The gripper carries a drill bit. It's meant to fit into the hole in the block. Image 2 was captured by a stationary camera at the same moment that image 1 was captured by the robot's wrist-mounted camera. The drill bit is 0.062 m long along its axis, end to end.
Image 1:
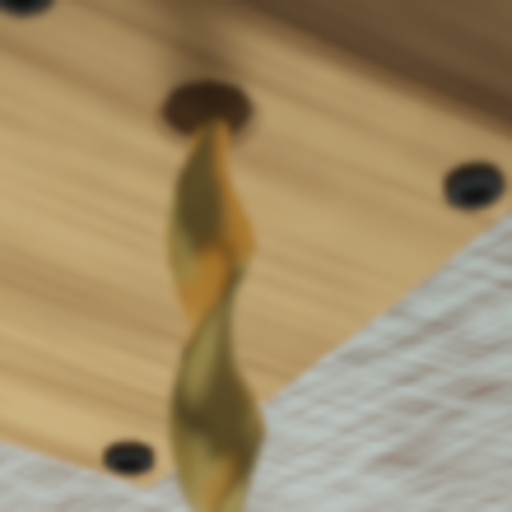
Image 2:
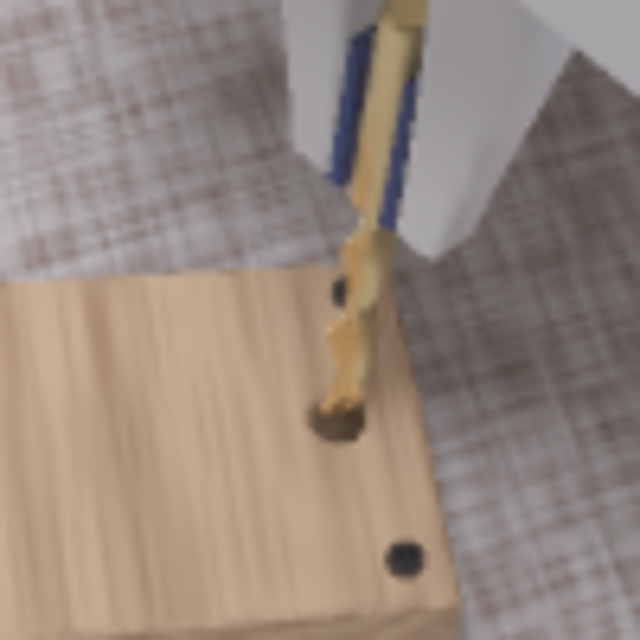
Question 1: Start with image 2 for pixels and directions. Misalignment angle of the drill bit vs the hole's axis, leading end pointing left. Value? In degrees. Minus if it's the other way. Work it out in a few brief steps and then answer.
Leading end at (341, 401)
50 mm back along its center line: (395, 91)
If it were straight, that would be at (396, 91)
The difference has a component of 0.9 px left
At about 10.22 px/mm, that's 0.9 / 10.22 = 0.1 mm
Its tail end leans asin(0.1 / 50) = 0° that way
=> 0
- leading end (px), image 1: (208, 145)
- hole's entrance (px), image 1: (207, 116)
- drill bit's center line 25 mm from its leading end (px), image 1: (218, 471)
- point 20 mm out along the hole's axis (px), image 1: (215, 363)
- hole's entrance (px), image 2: (337, 417)
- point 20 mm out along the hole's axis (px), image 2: (358, 301)
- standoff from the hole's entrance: 2.7 mm
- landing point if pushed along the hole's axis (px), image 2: (339, 416)
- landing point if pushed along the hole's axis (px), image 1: (207, 115)
